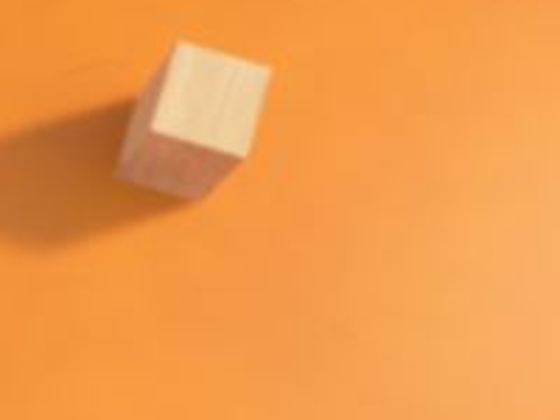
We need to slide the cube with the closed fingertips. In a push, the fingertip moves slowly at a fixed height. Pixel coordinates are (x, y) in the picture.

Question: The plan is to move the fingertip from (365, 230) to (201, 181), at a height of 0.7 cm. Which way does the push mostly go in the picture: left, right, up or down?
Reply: left

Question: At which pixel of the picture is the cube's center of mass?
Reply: (190, 124)

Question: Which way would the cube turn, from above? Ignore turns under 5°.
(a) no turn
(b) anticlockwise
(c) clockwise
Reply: c
